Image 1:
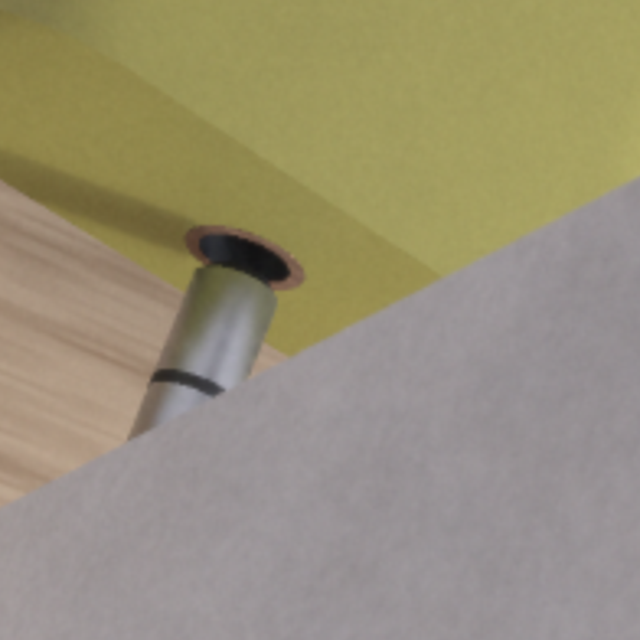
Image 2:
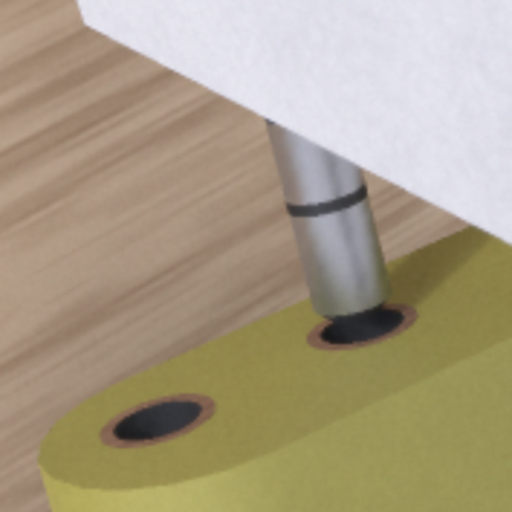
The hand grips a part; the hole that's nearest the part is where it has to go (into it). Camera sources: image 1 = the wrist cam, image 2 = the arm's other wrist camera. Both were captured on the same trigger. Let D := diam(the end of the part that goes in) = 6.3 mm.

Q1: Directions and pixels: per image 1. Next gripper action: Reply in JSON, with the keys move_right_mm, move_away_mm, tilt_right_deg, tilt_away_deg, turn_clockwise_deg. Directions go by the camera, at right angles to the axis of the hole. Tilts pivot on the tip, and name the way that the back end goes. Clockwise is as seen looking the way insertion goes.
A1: {"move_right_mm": -0.2, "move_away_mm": -0.1, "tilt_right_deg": 0, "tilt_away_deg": 0, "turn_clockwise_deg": 0}
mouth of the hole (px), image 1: [244, 257]
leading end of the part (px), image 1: [240, 277]
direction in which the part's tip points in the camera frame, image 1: [0.37, -0.91, 0.19]
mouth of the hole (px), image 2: [362, 326]
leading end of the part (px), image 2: [355, 311]
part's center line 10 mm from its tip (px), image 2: [324, 190]
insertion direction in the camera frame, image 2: [0.25, 0.96, 0.13]
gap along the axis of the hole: 1 mm
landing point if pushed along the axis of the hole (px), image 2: [359, 327]
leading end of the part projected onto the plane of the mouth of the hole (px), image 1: [247, 259]
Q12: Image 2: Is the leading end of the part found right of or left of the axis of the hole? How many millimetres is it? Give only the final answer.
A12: 0 mm
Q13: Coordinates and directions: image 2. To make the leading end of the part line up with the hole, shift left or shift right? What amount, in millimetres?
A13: 0 mm
